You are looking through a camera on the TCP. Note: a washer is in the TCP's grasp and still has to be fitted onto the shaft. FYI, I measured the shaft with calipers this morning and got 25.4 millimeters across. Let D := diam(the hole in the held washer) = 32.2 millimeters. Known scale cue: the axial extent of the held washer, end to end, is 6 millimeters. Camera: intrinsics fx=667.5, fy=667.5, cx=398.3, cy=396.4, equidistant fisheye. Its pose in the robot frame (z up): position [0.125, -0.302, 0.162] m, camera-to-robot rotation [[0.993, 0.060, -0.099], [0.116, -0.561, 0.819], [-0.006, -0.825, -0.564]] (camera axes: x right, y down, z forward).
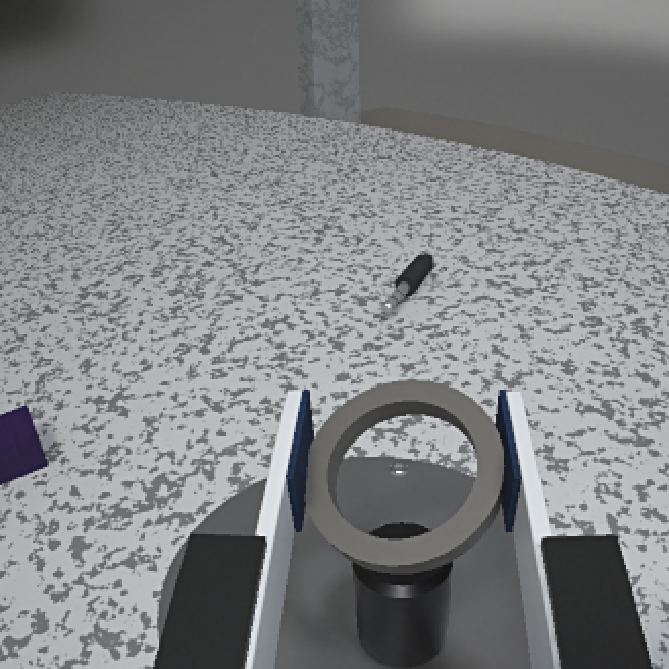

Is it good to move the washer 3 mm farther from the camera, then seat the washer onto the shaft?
No. Swing the washer's upper end 12° right and 24° farther from the camera, pivoting on its lower end. Then make that move, and slide it straight on.
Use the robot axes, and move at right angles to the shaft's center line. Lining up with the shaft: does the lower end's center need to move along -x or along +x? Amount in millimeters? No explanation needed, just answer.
-x, 1 mm
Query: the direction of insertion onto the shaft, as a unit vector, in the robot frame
[0.00, 0.00, -1.00]
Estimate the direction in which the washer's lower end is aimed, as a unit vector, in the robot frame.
[0.16, 0.41, -0.90]
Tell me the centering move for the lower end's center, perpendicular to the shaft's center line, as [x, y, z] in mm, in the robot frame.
[-1.4, 3.1, 0.0]
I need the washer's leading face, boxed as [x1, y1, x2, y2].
[313, 394, 506, 574]
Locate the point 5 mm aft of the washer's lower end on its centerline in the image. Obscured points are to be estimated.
[402, 469]
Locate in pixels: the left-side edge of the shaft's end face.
[359, 552]
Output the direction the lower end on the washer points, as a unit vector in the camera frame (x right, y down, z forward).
[0.21, 0.52, 0.83]
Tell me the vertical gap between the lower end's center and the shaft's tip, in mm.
27 mm
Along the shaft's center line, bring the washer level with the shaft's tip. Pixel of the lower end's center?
[406, 562]
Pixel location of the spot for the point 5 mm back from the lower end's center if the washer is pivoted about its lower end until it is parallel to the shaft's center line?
[406, 461]
